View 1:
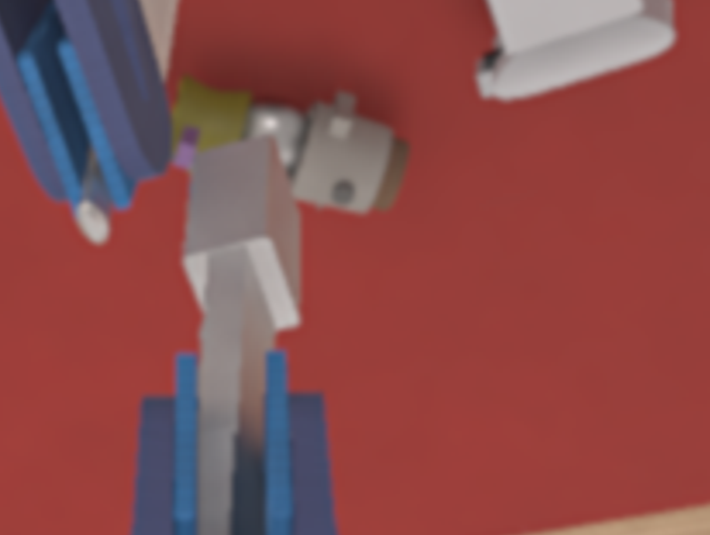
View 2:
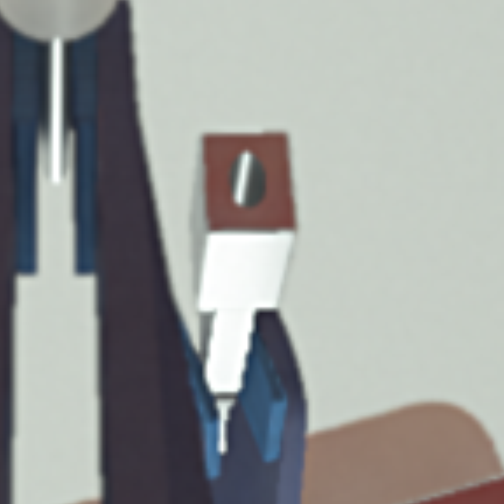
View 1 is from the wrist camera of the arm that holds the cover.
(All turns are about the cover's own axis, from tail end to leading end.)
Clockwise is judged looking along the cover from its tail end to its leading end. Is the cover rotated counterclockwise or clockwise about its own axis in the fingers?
Counterclockwise
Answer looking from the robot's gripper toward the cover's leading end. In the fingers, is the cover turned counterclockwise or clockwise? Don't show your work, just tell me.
Counterclockwise
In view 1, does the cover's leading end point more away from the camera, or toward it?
Away
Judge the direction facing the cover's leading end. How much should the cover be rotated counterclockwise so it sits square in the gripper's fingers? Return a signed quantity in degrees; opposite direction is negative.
16
